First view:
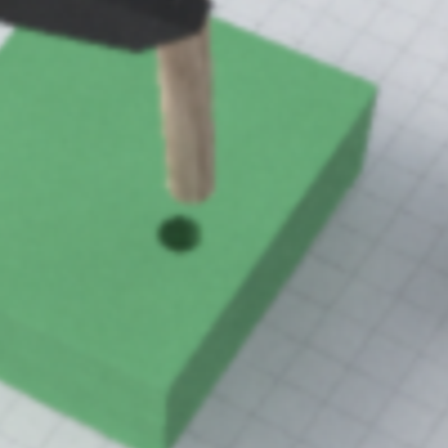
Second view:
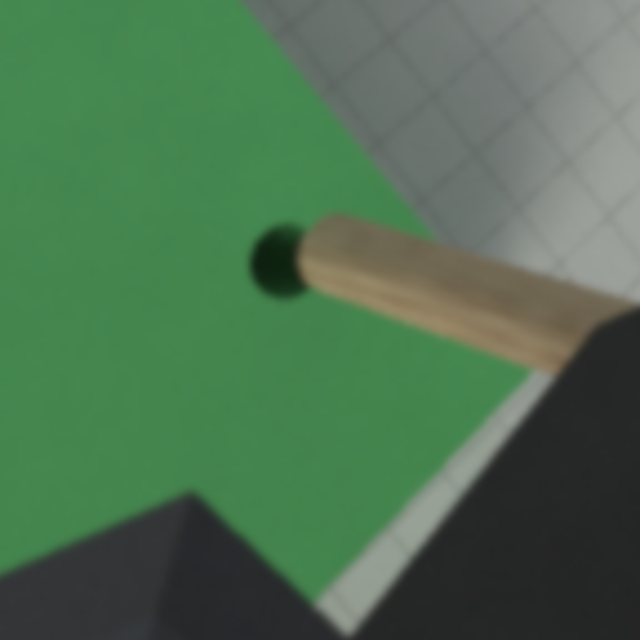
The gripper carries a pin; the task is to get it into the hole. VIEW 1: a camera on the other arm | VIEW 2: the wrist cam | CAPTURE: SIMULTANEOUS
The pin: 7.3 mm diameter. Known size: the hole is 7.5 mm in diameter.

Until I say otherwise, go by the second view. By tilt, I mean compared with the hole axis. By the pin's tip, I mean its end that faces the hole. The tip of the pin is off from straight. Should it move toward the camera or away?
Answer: away

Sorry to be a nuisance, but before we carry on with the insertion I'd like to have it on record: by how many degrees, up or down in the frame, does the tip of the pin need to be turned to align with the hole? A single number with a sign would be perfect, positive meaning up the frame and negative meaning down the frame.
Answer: -8°

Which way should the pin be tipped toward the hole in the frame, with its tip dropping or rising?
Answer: dropping

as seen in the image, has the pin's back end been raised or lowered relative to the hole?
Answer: it's been lowered.

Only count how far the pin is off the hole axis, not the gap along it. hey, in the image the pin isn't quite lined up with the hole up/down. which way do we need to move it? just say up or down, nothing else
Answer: down

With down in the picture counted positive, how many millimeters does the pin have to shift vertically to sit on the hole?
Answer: 1.1 mm

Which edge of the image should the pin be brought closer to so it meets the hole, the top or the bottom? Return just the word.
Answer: bottom
